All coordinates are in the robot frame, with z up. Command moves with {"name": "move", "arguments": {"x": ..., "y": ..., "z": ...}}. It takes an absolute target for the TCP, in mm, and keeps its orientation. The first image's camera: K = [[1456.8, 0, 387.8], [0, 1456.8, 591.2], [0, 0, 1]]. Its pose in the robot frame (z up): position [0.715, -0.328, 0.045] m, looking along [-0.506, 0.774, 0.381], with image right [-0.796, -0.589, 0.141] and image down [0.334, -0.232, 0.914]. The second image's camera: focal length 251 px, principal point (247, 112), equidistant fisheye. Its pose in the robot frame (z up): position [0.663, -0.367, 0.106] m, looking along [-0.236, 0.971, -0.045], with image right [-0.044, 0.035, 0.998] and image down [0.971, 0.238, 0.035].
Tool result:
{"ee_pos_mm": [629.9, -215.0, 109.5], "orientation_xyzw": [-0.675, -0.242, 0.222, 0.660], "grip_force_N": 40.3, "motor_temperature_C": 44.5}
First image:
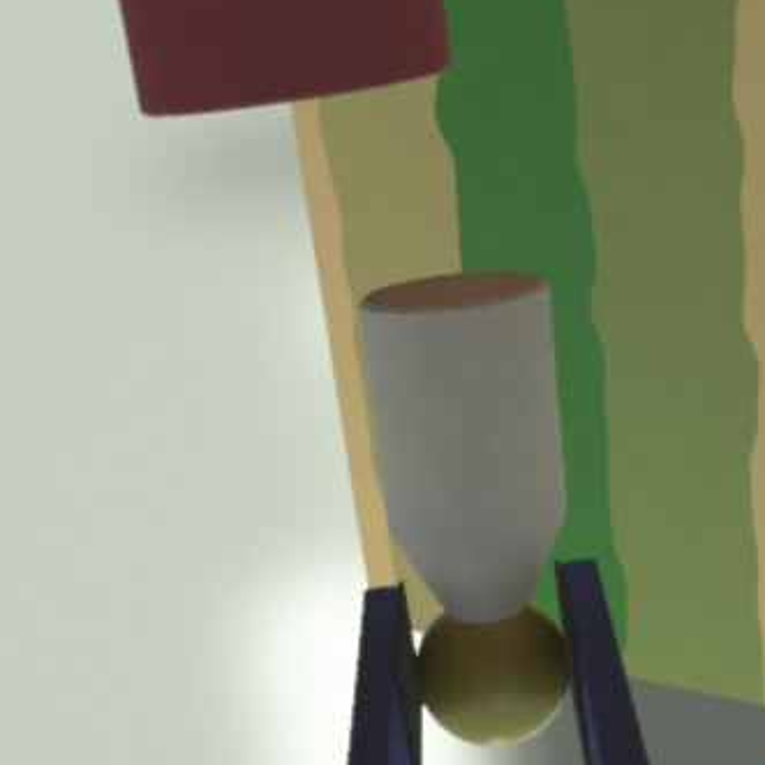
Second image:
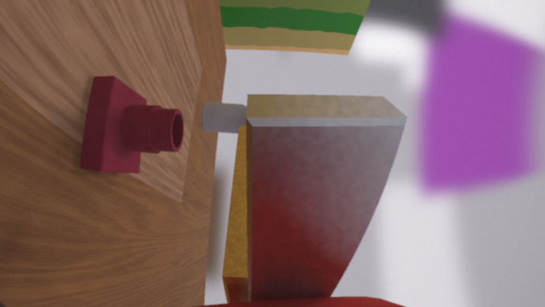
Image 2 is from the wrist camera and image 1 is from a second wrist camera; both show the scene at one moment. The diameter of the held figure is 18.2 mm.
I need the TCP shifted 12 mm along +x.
{"name": "move", "arguments": {"x": 641.9, "y": -215.0, "z": 109.5}}
